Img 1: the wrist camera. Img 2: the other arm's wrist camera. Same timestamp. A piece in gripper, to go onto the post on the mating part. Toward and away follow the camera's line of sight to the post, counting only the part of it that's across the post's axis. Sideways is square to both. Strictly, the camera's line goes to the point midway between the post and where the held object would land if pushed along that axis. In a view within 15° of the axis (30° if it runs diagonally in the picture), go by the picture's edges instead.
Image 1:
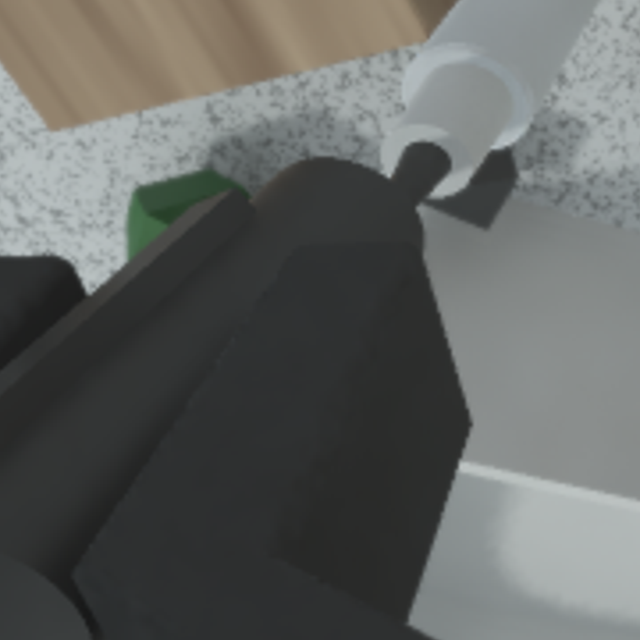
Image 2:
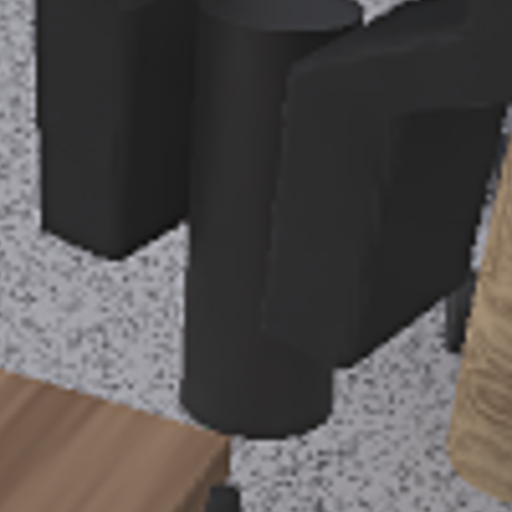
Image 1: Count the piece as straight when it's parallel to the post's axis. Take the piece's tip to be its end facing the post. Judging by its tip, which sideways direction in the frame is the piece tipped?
Right
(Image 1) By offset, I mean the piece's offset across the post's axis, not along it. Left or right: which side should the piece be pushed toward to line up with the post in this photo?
right
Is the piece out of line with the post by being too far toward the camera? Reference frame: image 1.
Yes
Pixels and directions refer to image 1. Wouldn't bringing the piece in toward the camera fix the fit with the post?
No
